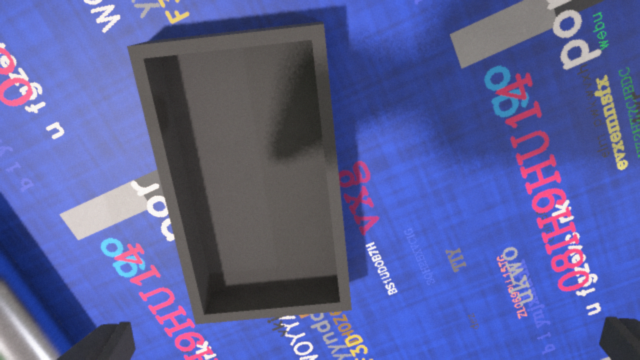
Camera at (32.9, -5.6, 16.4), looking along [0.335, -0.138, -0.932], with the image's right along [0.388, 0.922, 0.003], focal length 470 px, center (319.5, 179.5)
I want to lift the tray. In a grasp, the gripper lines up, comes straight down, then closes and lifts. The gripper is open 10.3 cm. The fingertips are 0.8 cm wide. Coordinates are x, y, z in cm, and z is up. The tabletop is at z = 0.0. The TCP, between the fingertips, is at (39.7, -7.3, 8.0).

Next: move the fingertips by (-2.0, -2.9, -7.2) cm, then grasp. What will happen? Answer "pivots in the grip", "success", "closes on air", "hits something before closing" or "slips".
success

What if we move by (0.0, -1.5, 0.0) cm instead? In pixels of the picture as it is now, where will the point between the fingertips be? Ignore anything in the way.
(303, 354)

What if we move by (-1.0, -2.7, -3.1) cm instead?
(255, 262)

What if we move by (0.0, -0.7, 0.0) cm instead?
(336, 343)

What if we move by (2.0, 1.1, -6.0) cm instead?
(400, 252)
